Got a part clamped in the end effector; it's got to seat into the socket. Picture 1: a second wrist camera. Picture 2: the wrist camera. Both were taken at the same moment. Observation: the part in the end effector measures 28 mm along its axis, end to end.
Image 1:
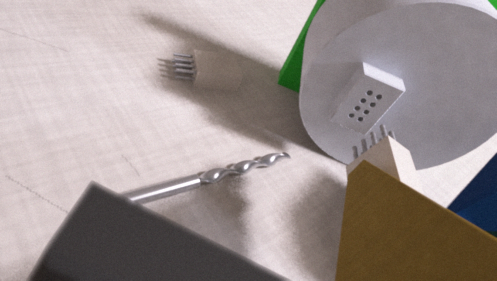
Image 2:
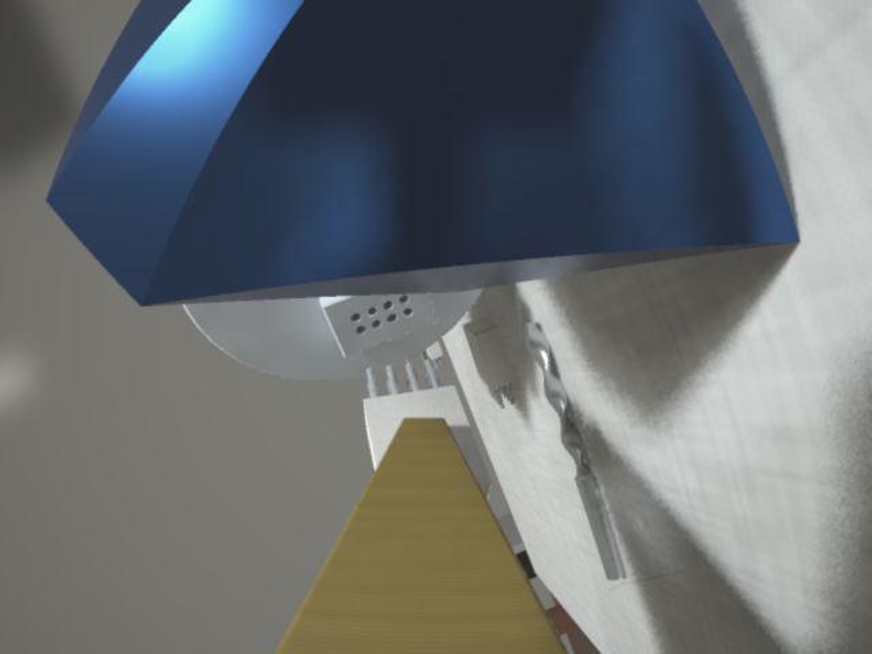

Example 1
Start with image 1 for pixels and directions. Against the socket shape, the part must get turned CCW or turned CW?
CCW
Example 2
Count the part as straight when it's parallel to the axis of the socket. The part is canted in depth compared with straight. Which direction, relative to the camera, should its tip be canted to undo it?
Toward the camera
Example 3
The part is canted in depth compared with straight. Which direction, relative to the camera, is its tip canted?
Away from the camera
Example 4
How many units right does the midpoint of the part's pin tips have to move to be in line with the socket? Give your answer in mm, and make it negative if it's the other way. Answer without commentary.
-1
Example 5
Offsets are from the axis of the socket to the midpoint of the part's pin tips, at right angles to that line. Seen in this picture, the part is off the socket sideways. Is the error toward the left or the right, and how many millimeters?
Toward the right, 1 mm
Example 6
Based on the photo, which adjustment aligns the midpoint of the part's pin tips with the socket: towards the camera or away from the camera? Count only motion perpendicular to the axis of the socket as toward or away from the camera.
away
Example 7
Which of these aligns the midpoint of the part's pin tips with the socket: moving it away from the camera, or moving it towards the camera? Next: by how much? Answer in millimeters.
away, 1 mm
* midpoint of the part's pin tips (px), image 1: x=372, y=140
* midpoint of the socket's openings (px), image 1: x=364, y=106
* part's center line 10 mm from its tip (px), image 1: x=377, y=162
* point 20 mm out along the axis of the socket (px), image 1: x=370, y=147
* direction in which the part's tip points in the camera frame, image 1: [0.16, -0.61, 0.77]
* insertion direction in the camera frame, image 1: [0.17, -0.68, 0.72]
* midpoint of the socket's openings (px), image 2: x=382, y=315
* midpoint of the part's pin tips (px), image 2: x=399, y=373
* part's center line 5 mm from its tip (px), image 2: x=405, y=393
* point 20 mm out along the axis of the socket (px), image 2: x=409, y=379
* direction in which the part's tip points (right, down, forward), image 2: [-0.24, -0.62, 0.74]
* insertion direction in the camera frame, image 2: [-0.32, -0.58, 0.75]
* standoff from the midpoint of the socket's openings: 18 mm
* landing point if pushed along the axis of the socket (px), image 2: x=377, y=317
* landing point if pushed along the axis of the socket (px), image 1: x=367, y=104
